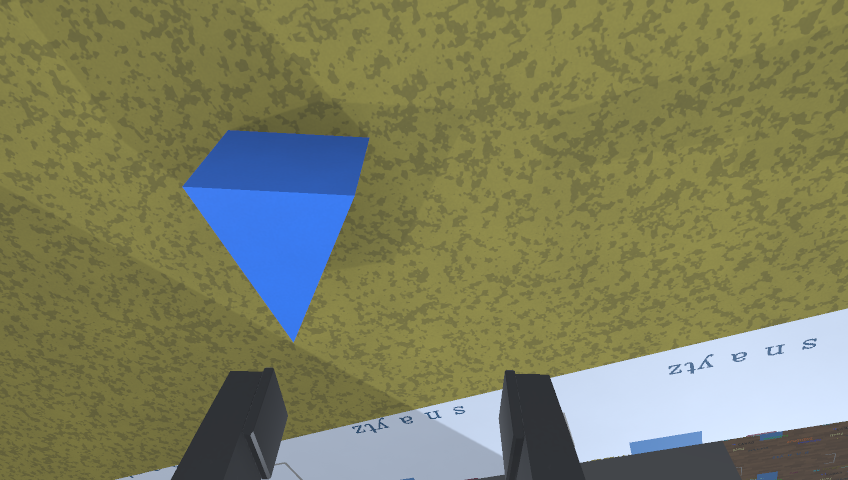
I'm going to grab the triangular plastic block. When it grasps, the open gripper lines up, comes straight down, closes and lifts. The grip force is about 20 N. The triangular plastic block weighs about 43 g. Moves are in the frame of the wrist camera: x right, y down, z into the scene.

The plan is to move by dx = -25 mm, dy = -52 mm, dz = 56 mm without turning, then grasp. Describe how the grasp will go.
A finger hits the triangular plastic block on the way in.

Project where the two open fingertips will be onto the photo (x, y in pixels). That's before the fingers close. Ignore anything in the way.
(253, 183) and (397, 183)

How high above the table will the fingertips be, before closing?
5 mm

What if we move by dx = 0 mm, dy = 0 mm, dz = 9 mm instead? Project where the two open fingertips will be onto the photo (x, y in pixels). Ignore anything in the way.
(292, 380) and (495, 382)

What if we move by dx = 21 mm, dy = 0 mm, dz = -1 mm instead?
(377, 392) and (599, 394)

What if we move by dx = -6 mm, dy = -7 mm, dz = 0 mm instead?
(253, 361) and (472, 363)

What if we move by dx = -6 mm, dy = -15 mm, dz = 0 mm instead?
(255, 322) and (474, 324)

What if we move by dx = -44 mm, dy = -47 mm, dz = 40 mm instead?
(172, 193) and (331, 193)

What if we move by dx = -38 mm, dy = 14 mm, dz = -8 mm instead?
(80, 471) and (316, 474)

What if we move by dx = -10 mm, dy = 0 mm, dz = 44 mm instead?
(290, 348) and (446, 349)

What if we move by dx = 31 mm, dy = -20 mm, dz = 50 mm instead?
(423, 279) and (573, 280)
